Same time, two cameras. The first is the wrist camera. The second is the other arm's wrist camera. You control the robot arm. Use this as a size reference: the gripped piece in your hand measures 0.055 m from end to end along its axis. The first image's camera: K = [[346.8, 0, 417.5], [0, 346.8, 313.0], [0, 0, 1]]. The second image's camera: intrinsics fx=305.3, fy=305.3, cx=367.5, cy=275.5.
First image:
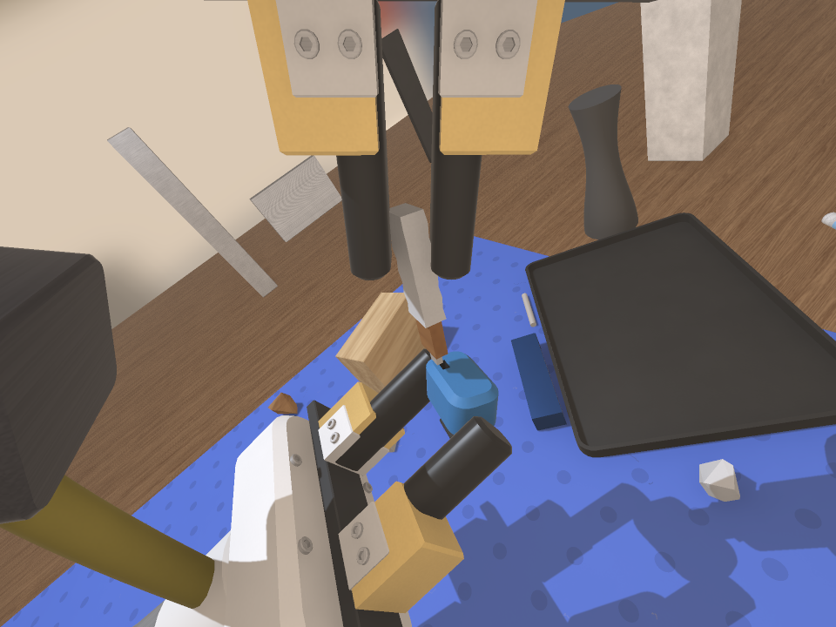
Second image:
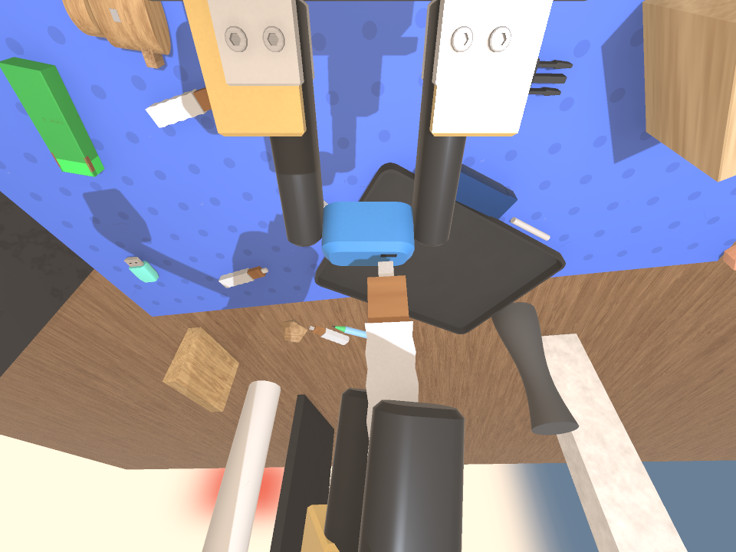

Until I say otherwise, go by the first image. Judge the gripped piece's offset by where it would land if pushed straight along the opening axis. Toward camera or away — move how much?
2.4 mm away from the camera.
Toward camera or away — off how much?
2.4 mm toward the camera.
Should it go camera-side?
No.
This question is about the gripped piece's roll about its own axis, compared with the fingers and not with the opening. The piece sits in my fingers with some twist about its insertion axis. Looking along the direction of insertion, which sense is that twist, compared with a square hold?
Counterclockwise
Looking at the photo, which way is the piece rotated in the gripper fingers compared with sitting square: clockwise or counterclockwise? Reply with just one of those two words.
counterclockwise
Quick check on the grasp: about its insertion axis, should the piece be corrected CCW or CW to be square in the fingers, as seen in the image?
CW
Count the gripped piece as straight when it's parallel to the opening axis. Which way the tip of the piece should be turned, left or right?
It should be turned to the left.
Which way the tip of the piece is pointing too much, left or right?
It points too much to the right.
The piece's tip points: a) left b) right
b
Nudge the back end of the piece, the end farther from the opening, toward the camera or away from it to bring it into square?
Away from it
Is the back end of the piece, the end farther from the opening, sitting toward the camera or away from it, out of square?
Toward the camera
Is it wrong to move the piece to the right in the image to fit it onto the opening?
No
